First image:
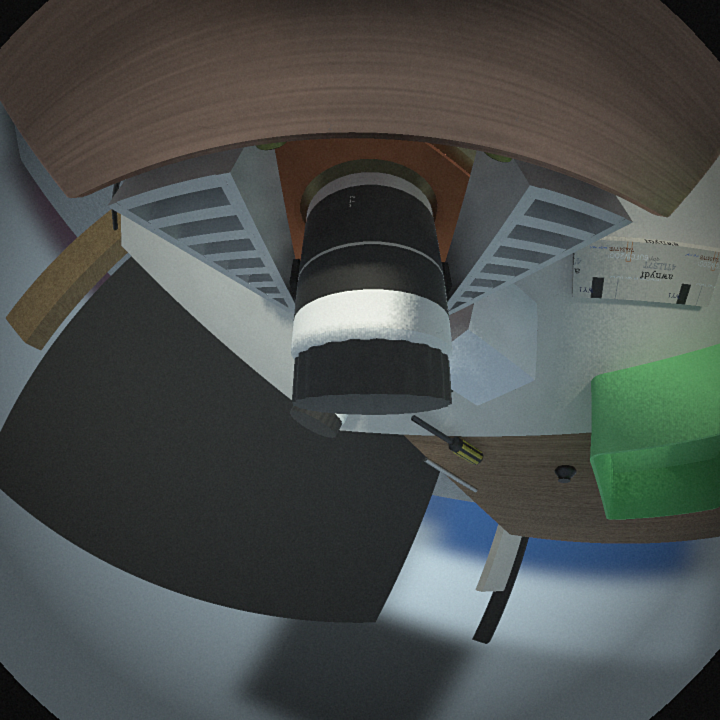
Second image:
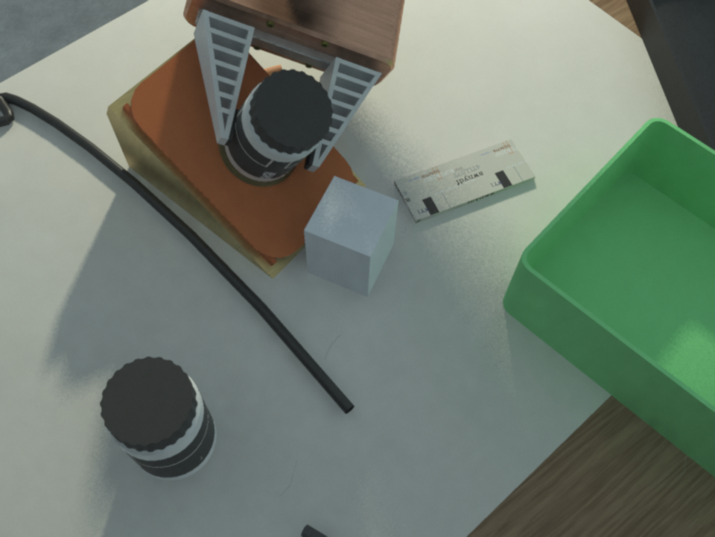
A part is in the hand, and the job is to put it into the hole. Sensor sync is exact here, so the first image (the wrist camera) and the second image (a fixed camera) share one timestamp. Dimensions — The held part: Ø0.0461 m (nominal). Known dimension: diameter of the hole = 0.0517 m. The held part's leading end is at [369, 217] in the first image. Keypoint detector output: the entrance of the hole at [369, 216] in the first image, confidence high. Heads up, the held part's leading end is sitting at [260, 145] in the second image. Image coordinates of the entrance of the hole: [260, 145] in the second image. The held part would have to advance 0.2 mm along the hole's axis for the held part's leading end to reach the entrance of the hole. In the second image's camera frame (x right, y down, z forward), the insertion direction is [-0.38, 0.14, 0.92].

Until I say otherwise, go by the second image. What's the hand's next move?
It's lined up and straight, so guide it straight in.
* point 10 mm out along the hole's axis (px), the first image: [369, 235]
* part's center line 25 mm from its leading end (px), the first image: [370, 271]
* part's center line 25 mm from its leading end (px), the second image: [272, 133]
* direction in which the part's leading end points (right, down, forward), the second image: [-0.38, 0.14, 0.92]
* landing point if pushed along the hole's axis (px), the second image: [260, 145]
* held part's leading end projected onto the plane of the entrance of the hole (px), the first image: [369, 216]
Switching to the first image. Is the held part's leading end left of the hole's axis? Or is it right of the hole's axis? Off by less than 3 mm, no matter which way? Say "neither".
neither
